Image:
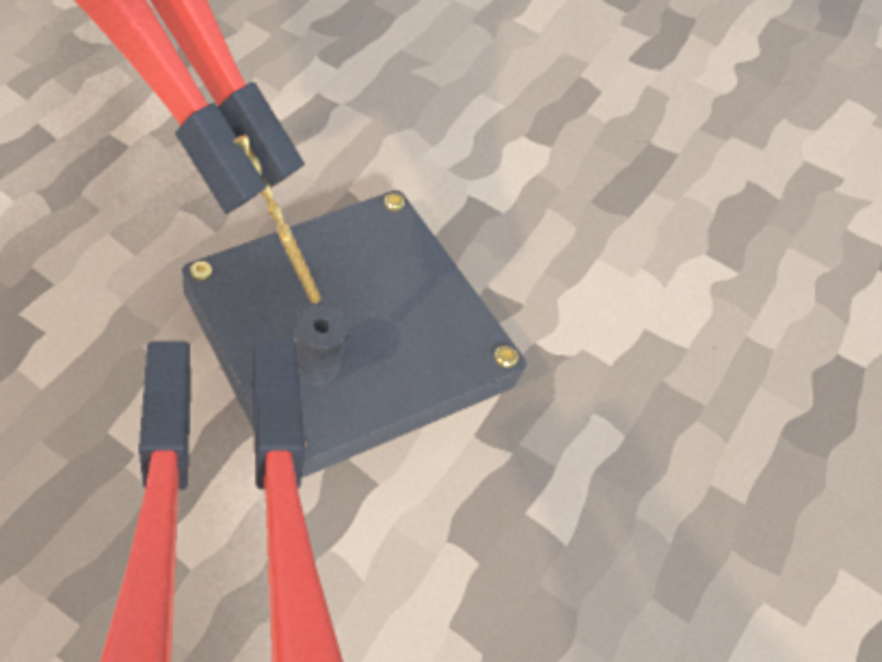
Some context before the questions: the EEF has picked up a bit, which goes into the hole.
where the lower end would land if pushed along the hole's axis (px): [312, 318]
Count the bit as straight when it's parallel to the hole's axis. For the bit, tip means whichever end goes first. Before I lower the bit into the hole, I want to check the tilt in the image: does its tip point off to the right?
Yes
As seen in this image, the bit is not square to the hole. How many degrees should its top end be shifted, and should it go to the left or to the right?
22 degrees, to the right
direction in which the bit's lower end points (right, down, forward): [0.36, 0.58, 0.73]
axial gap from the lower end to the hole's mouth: 9.4 mm
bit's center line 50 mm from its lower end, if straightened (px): [335, 169]
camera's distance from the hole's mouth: 23.6 cm
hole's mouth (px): [322, 325]
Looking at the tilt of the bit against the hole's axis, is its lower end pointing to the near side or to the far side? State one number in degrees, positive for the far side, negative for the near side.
-1
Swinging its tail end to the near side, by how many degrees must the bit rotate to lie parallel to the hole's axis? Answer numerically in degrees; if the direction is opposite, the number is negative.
1
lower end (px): [315, 299]
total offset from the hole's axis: 3.4 mm
